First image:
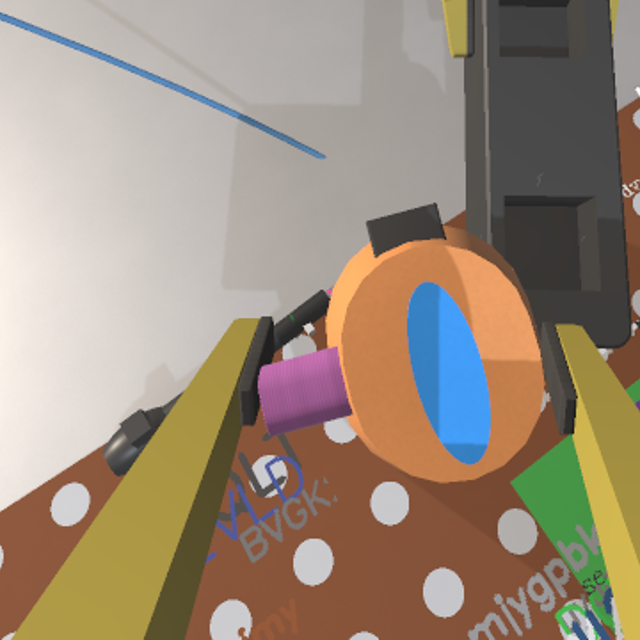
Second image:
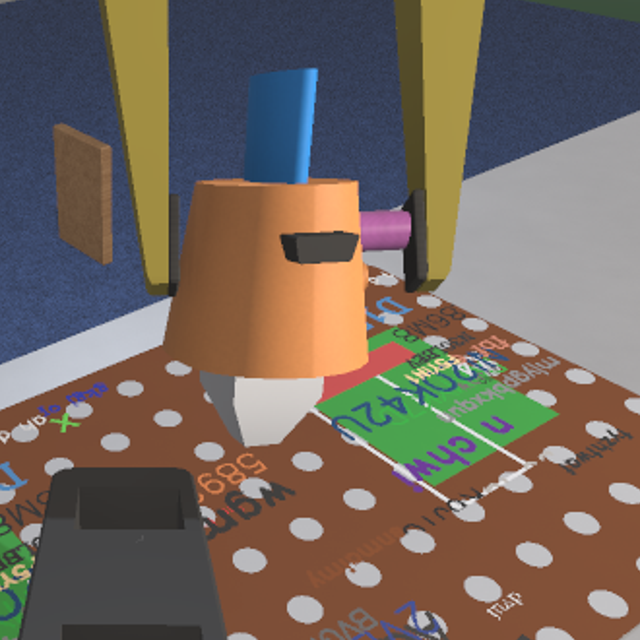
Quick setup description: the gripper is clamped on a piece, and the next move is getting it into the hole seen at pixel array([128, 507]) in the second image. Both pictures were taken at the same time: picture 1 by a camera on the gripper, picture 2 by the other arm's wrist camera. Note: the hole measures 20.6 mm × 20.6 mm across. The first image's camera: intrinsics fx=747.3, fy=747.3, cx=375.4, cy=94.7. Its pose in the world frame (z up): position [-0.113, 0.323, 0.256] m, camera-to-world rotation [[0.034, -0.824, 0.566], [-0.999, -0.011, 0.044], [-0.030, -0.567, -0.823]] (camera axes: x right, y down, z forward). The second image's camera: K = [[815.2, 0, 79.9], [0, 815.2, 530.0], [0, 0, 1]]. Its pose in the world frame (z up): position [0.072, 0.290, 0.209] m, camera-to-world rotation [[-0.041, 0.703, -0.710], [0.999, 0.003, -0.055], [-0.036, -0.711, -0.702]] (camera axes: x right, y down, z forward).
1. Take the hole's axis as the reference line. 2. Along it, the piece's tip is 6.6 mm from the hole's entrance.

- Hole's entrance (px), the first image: (551, 242)
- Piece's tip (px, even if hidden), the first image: (430, 340)
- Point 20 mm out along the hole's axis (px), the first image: (570, 234)
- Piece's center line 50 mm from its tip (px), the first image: (441, 358)
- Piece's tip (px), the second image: (254, 439)
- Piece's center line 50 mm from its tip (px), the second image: (273, 186)
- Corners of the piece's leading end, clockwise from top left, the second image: (230, 435), (263, 432), (279, 443), (245, 446)
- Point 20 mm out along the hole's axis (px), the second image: (129, 408)
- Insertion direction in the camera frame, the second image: [0.02, 0.90, 0.43]
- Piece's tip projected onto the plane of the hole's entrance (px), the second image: (252, 468)
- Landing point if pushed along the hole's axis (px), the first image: (429, 338)
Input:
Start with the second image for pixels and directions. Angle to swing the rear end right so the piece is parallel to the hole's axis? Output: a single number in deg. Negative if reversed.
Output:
0
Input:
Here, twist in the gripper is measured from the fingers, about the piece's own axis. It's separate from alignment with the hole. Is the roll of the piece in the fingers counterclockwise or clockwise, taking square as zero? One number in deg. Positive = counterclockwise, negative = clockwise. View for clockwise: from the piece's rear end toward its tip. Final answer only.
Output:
16
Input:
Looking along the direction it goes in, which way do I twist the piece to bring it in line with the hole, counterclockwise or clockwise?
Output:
Twist it 16° clockwise.
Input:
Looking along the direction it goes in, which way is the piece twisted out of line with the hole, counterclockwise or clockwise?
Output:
It's twisted 16° counterclockwise out of line.
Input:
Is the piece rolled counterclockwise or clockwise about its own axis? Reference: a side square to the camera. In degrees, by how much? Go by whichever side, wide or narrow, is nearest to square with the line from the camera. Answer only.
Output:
Counterclockwise, 25 degrees
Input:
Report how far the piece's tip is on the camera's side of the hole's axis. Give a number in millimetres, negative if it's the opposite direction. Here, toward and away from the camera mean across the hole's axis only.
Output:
-23.3
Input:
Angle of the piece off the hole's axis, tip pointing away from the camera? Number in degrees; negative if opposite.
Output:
0
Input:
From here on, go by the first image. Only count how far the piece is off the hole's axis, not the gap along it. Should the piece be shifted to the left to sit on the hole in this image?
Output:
No
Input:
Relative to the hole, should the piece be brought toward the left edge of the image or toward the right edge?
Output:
It should be brought toward the right edge.
